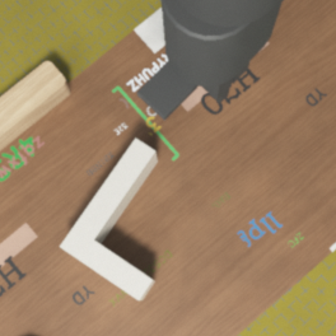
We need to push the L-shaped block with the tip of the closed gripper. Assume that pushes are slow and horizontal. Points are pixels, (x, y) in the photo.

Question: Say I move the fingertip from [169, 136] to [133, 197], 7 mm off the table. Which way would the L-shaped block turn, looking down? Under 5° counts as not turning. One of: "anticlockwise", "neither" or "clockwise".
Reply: neither
